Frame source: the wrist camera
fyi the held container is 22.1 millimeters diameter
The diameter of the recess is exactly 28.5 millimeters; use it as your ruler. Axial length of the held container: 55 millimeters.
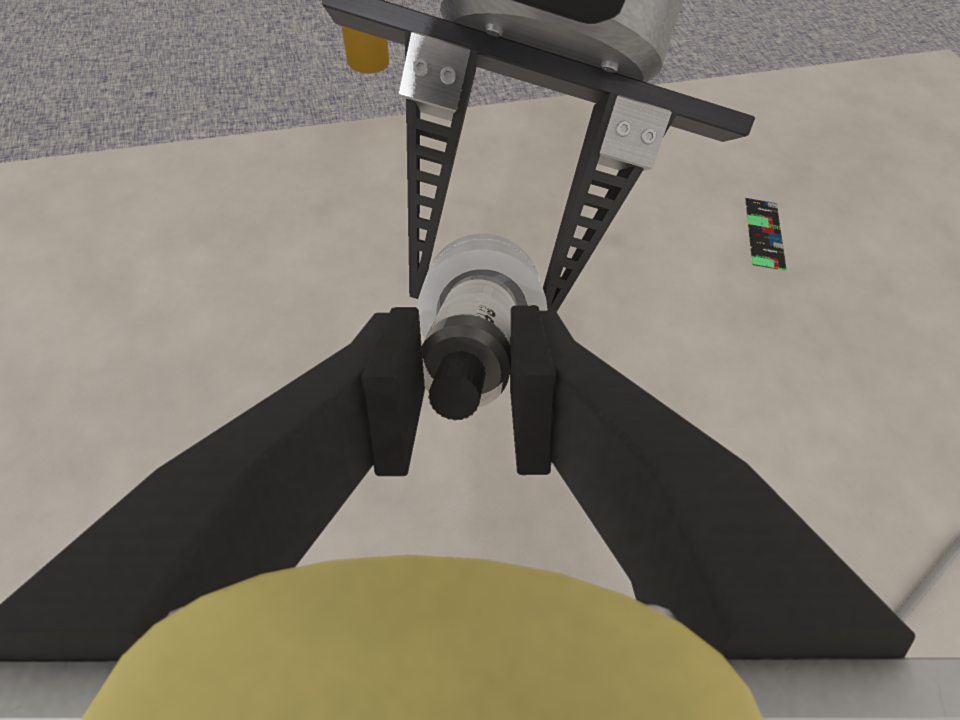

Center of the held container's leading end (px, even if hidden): (481, 308)
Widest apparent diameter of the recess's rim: 92 px
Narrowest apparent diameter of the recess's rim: 86 px
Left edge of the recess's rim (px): (436, 313)
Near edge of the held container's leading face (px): (482, 279)
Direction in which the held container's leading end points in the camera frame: [0.11, -0.43, 0.89]
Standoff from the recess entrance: 2 mm
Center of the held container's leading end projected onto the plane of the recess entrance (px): (481, 306)
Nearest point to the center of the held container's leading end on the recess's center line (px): (482, 315)
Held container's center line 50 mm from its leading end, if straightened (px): (480, 385)
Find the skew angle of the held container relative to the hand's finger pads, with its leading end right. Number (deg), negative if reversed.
6
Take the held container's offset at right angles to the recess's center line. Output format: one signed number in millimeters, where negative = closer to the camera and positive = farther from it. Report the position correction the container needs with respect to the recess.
2
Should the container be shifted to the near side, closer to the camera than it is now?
No
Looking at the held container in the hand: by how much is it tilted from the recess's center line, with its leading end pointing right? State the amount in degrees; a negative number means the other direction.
6
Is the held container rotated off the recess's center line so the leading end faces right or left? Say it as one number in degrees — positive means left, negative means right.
-6
